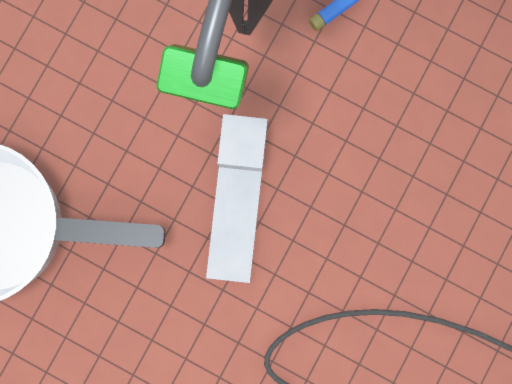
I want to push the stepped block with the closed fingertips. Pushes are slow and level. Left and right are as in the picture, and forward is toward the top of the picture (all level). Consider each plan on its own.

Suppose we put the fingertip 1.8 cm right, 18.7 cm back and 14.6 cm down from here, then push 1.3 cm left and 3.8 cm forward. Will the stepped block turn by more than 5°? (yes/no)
yes

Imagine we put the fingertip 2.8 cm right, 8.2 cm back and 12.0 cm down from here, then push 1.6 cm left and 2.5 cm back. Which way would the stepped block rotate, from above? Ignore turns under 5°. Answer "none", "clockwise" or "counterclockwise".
none

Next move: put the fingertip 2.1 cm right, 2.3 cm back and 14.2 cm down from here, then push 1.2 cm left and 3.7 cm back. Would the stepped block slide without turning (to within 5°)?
Yes

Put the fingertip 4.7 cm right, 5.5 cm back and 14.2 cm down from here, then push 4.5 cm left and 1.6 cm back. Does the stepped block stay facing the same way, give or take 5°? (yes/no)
no

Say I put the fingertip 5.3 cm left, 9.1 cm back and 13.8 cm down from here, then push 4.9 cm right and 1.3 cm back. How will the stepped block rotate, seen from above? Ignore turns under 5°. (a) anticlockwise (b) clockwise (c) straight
b

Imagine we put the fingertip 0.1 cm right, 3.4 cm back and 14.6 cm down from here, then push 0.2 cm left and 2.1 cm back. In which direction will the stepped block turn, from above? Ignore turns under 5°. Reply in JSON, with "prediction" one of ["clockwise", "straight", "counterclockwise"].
{"prediction": "straight"}

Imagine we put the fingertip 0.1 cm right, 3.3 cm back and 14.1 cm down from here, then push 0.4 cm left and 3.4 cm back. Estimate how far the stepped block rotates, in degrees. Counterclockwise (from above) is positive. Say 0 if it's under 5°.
0

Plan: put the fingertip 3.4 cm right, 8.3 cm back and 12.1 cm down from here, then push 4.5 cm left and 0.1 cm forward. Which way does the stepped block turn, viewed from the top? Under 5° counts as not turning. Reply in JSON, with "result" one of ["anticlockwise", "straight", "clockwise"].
{"result": "anticlockwise"}

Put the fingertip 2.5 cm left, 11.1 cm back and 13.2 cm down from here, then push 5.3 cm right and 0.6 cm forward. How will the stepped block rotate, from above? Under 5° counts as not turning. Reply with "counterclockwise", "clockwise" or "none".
none

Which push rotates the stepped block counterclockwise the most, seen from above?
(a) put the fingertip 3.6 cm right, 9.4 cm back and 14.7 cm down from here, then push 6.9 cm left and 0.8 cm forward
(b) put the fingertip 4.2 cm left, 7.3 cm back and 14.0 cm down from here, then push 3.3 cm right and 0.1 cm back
(a)

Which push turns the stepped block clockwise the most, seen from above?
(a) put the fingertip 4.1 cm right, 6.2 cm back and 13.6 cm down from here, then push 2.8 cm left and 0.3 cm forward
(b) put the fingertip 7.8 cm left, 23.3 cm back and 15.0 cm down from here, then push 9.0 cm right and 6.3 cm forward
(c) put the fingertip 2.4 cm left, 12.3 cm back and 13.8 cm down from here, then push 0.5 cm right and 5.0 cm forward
(c)
